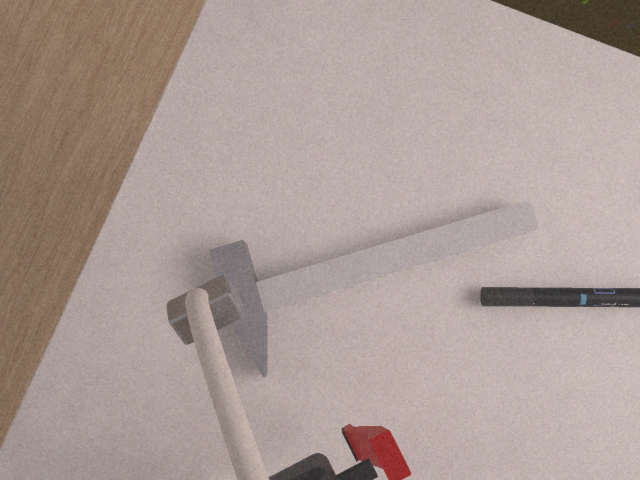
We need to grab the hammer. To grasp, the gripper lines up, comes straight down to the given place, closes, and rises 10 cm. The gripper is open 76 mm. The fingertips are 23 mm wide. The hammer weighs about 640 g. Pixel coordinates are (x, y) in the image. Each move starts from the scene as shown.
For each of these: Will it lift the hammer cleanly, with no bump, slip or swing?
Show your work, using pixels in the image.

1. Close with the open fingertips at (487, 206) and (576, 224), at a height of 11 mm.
Way in: a finger hits the hammer at (488, 217).
Answer: No.

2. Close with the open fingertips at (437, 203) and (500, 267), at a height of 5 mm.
Way in: clear.
The fingers overlap it by 17 mm from their tips.
Width at the pads: 39 mm
Once gripped, the pads press on it about 25° from head-on.
Weight: about 640 g
Center of mass: (262, 292), 182 mm horizontally from the middle of where it's gripped
That's more twist than the pads can resist.
Answer: No.
